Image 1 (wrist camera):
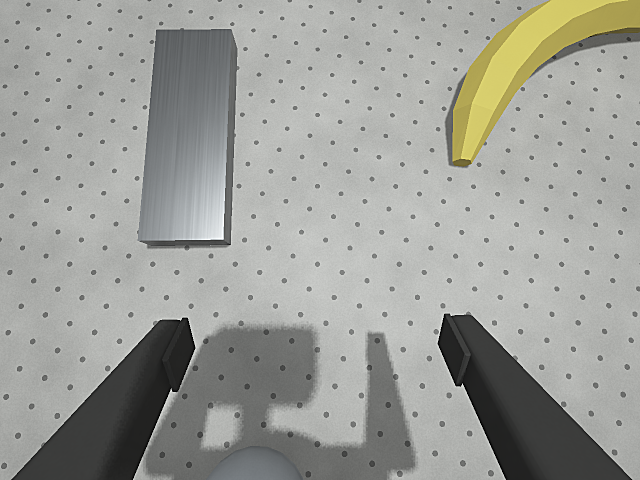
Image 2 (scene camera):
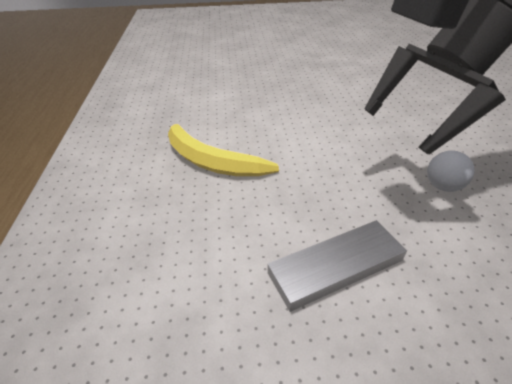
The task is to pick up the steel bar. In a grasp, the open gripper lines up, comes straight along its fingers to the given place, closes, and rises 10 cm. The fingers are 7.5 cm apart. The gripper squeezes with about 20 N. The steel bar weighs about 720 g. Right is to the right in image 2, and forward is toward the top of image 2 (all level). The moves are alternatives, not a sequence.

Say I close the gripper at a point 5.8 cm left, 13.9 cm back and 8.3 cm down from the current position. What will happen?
A finger hits the steel bar on the way in.

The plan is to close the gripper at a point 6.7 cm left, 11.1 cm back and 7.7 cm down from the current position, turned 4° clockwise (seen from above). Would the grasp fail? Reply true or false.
false

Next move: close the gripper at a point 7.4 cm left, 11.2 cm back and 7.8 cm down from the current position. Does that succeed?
Yes.

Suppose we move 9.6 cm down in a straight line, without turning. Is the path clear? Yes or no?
No

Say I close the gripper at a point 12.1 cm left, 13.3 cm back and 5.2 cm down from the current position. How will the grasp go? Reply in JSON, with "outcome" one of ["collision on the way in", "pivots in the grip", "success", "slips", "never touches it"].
{"outcome": "never touches it"}

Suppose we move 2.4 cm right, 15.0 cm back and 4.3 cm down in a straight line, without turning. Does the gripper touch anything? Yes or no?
No

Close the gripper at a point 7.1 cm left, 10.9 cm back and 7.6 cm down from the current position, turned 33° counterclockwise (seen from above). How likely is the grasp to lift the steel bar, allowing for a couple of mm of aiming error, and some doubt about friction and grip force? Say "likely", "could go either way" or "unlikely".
could go either way

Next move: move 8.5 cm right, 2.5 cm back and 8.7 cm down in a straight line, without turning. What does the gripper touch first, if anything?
The ball

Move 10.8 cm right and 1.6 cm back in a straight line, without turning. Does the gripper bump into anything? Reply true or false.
false

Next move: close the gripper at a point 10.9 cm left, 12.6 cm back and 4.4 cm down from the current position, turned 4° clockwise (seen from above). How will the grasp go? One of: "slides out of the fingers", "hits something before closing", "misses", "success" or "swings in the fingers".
misses

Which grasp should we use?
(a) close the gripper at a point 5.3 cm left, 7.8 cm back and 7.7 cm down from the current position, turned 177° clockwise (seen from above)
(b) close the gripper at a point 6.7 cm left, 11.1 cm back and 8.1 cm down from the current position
(b)
